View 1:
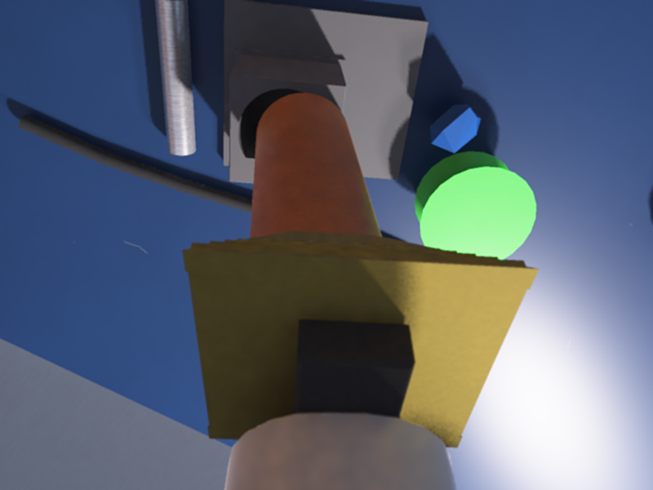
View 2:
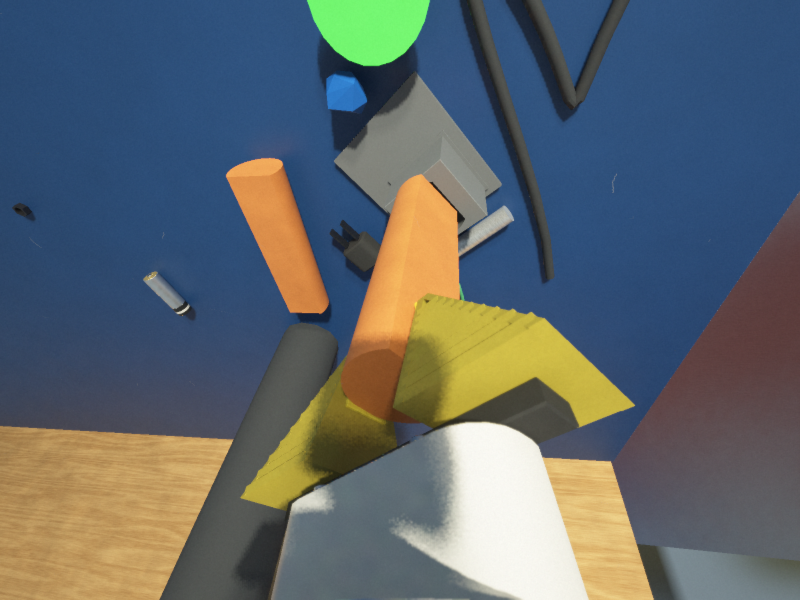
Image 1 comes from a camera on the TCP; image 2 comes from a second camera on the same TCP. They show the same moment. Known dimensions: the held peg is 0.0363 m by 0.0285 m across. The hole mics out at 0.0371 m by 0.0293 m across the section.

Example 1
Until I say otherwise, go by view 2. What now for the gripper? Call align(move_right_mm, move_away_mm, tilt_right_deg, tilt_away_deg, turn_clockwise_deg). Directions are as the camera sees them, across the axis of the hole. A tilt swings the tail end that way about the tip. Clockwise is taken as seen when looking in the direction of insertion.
align(5.5, 4.6, 0, 5, 2)
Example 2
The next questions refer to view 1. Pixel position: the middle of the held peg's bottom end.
(303, 138)
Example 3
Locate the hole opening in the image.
(285, 135)
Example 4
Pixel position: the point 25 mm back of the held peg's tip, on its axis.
(306, 167)
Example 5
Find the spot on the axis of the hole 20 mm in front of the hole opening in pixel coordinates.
(283, 154)
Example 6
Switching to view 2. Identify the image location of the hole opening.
(435, 211)
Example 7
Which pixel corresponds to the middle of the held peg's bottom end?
(426, 205)
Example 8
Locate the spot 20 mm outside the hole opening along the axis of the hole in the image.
(433, 230)
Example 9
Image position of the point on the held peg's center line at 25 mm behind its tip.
(423, 226)
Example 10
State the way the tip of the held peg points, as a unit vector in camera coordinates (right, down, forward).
[0.12, -0.64, 0.76]
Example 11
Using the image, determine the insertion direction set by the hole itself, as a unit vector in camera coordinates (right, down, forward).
[0.12, -0.70, 0.70]
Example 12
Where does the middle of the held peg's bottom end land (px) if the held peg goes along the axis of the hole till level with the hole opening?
(426, 203)
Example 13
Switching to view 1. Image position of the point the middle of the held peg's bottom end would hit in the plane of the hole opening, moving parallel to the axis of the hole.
(303, 136)
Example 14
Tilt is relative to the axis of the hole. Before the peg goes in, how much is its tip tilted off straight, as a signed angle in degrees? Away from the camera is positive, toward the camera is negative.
-4°
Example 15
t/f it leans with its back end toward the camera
false
